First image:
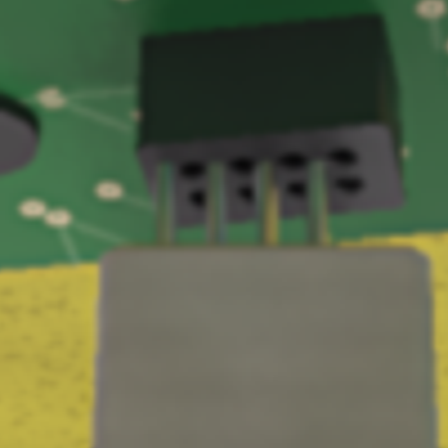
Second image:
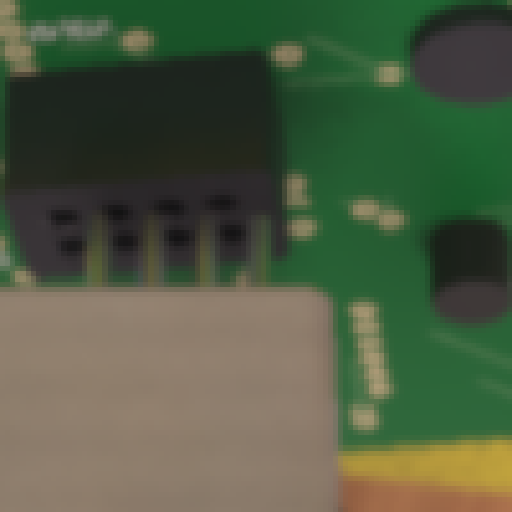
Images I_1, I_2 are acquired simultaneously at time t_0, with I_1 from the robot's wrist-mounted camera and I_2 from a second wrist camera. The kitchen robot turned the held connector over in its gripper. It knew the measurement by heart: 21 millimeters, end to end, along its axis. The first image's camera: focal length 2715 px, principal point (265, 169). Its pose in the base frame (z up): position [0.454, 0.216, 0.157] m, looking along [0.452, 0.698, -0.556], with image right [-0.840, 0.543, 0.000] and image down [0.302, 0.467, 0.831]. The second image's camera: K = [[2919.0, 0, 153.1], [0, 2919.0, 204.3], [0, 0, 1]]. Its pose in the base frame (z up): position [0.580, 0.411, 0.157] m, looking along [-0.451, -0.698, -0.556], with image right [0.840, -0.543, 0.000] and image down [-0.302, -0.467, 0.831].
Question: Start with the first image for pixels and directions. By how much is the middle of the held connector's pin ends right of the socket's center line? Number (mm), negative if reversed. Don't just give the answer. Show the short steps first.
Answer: Tip at (241, 180), socket at (271, 178)
Gap along the axis ≈ 0.3 mm
Pushed straight in, it lands at (241, 175)
Its miss has a component of 30.5 px left
Scale that way ≈ 19.58 px/mm
Offset = 30.5 / 19.58 = 1.6 mm
Answer: -1.6
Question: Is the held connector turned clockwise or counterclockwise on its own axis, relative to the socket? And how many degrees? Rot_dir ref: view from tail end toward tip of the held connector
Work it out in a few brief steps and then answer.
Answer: Across its tip, its midline runs from (159, 180) to (323, 179)
Matched to the socket, that would run from (160, 187) to (322, 172)
So it's rolled about 9° clockwise
Answer: clockwise, 9°
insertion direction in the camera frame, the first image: [0.00, -0.83, 0.56]
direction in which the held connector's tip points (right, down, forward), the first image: [-0.01, -0.86, 0.51]
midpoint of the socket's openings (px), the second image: (146, 227)
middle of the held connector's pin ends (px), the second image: (179, 235)
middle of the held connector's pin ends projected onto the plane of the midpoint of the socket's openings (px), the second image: (179, 230)
